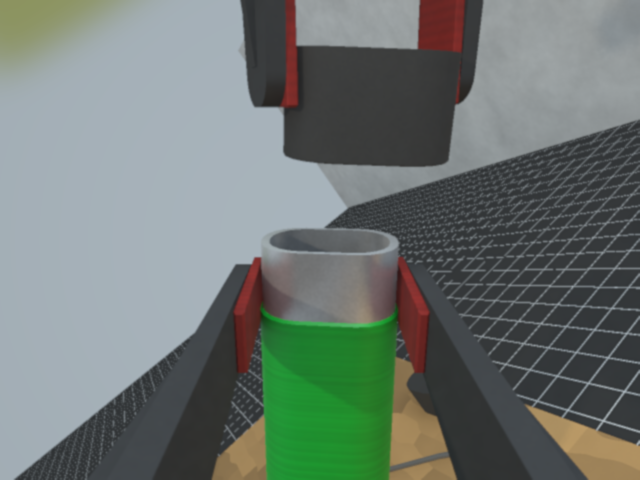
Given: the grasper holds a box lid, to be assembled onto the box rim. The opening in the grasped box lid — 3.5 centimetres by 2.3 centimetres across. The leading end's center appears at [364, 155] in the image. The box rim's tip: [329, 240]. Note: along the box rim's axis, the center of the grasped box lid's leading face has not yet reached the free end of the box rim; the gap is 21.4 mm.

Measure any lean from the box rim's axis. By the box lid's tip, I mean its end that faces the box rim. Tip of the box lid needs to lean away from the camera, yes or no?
No
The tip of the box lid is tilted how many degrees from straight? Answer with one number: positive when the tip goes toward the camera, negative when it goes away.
-2°
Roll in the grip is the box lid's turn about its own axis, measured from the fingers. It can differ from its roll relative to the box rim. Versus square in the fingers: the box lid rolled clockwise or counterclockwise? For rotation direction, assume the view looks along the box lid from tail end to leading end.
Clockwise
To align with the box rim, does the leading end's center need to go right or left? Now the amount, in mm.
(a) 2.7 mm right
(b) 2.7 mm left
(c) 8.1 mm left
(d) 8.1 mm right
c
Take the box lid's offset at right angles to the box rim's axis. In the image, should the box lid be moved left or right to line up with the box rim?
Left
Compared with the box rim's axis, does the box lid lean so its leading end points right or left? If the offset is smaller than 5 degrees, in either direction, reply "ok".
ok
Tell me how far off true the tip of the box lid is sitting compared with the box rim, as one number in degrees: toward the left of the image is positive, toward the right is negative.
2°
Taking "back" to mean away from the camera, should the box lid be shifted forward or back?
back
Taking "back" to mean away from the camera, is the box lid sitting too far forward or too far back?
too far forward
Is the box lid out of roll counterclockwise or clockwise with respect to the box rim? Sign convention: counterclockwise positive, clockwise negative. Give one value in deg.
5
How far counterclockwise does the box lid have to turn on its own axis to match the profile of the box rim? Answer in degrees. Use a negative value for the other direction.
-5
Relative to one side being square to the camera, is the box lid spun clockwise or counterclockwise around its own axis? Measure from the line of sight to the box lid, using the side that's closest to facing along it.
Counterclockwise
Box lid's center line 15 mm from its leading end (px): [369, 88]
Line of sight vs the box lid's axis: 81 degrees
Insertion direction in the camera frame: [0.00, 0.96, 0.29]
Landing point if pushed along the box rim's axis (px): [362, 244]
